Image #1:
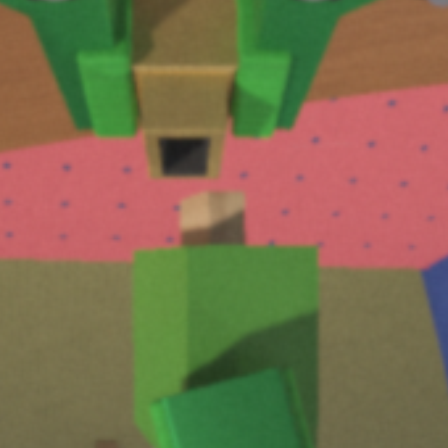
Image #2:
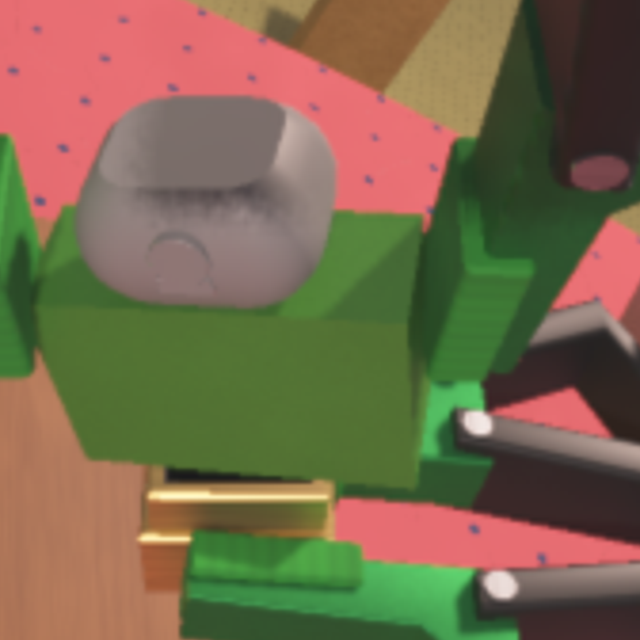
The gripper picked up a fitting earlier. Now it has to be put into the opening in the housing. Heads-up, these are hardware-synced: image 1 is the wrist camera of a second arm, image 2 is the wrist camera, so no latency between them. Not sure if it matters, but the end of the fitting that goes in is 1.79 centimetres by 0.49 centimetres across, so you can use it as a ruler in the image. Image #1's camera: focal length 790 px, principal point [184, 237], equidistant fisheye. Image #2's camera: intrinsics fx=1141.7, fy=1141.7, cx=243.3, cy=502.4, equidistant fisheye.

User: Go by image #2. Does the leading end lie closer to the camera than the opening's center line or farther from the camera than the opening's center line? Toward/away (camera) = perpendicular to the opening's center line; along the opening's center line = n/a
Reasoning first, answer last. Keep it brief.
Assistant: Image #2: leading end at [266, 455], opening at [238, 462]
Image #1: leading end at [210, 195], opening at [184, 158]
Let g be the gap along the axis, d the offset away from image #2's camera, and s the offset to the right in image #2
s ≈ 3.7 mm
In image #2 it looks 1.0 mm out along the axis: 0.59 g + 0.81 d - 0.02 s = 1.0
In image #1 it looks 5.3 mm out along the axis: 0.96 g - 0.01 d - 0.29 s = 5.3
Solving: g = 6.6 mm, d = -3.5 mm
=> Closer
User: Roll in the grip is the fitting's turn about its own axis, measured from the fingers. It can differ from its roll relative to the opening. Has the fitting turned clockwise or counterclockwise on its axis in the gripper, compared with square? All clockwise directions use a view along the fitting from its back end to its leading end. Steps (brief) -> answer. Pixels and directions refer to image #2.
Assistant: Across its leading end, its midline runs from [203, 450] to [331, 461]
Square in the fingers, that would run from [201, 461] to [331, 449]
So it's rolled about 12° clockwise
=> Clockwise
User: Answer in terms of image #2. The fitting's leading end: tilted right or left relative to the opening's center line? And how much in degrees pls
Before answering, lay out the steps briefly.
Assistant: Leading end at [266, 455]
50 mm back along its center line: [196, 155]
If it were straight, that would be at [282, 148]
The difference has a component of 85.2 px left
At about 10.41 px/mm, that's 85.2 / 10.41 = 8.2 mm
Its back end leans asin(8.2 / 50) = 9° that way, so its leading end points right
=> Right, 9°
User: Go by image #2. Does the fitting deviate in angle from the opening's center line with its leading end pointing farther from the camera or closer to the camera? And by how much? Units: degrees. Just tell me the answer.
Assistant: Farther, 1°
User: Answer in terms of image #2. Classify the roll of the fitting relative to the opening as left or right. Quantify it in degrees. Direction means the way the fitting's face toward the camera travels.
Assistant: Left, 12°
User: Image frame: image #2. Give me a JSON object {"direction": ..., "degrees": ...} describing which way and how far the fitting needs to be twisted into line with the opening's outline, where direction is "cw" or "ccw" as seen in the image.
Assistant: {"direction": "ccw", "degrees": 12}
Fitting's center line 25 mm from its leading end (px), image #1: [211, 373]
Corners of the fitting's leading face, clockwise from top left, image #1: [181, 200], [208, 190], [243, 190], [211, 200]
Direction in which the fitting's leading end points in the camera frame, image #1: [-0.01, -1.00, 0.03]
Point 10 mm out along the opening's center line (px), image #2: [239, 416]
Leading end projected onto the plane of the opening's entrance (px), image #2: [264, 484]
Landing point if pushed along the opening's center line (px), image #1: [210, 151]
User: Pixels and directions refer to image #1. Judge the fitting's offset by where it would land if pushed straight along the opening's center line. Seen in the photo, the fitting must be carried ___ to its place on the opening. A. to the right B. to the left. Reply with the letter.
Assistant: B
